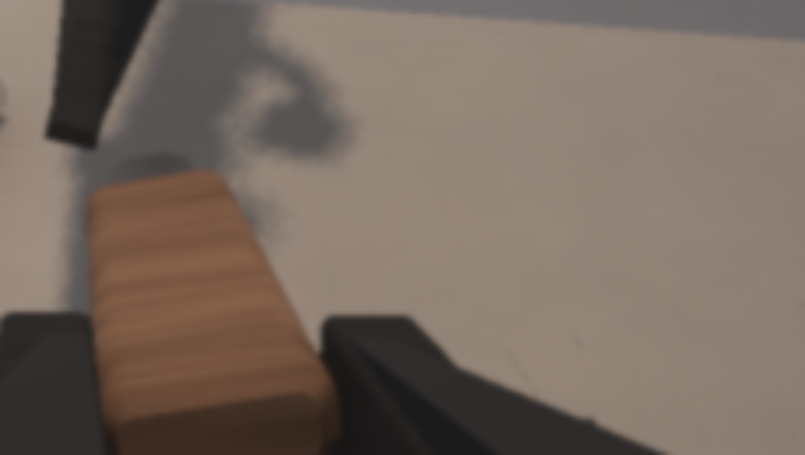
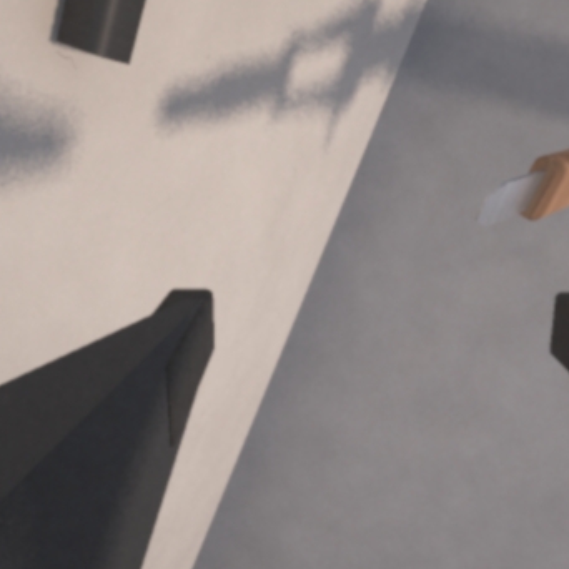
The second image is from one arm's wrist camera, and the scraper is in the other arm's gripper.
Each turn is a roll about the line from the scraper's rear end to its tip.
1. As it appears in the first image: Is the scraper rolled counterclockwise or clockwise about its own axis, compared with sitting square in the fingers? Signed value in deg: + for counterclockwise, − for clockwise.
11
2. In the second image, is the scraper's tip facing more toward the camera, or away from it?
toward
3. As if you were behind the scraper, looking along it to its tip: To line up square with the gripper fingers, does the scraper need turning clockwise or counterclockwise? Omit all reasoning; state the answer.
clockwise
